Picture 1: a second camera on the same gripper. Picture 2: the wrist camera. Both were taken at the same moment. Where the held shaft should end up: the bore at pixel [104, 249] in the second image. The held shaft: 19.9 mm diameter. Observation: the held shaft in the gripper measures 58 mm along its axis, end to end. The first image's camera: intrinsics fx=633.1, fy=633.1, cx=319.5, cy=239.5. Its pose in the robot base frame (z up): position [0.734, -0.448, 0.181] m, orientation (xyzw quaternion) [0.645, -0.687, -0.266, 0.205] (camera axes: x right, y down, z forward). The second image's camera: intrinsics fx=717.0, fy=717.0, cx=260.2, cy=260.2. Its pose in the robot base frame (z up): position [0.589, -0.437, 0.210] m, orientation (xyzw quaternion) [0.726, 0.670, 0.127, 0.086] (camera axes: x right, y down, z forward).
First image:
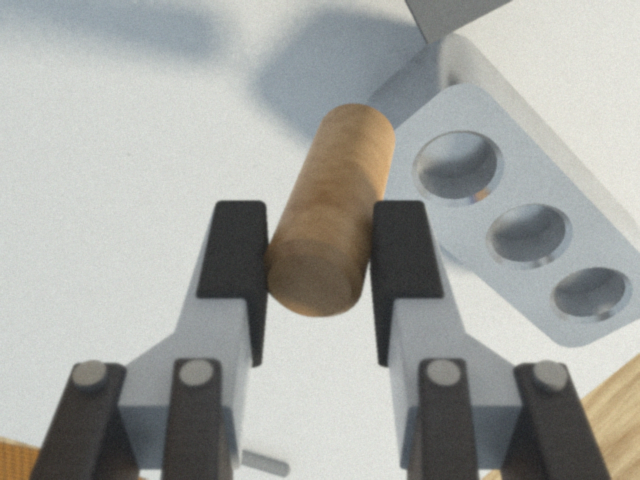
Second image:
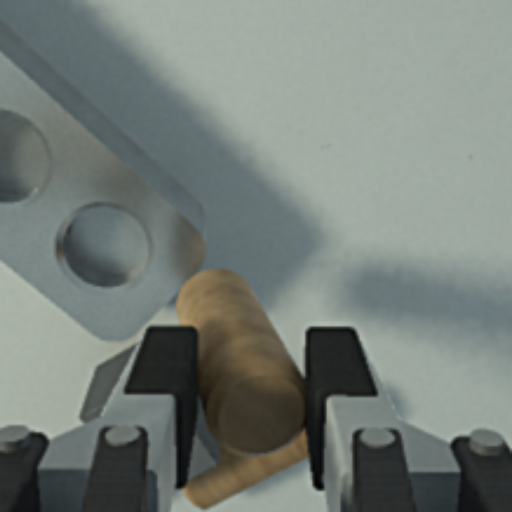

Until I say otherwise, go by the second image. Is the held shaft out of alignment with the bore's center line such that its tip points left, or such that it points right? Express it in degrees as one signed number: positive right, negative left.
-8
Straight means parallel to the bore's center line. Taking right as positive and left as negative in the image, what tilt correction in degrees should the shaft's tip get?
8°
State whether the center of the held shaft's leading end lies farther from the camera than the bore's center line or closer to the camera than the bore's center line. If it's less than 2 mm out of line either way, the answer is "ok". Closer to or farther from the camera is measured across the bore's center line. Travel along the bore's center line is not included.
Farther
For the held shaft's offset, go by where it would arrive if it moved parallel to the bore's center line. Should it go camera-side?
Yes.
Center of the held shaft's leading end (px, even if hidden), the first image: (357, 135)
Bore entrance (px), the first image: (457, 170)
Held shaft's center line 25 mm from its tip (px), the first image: (340, 189)
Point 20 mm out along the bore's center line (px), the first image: (466, 214)
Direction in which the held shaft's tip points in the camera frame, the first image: [0.20, -0.62, 0.76]
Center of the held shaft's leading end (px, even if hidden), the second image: (214, 303)
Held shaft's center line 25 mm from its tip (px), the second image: (231, 342)
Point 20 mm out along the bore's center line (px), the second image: (92, 274)
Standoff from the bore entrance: 5 mm
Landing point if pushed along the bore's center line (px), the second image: (214, 296)
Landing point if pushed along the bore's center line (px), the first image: (357, 125)
